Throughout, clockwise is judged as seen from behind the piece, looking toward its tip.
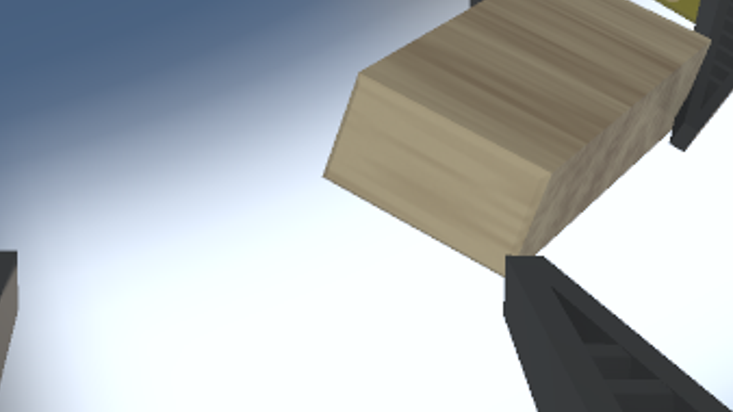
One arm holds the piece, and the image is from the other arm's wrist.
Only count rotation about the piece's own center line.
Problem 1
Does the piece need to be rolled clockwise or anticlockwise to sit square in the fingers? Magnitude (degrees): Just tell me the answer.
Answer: 11 degrees anticlockwise

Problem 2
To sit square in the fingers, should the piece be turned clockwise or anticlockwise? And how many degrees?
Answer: 11 degrees anticlockwise
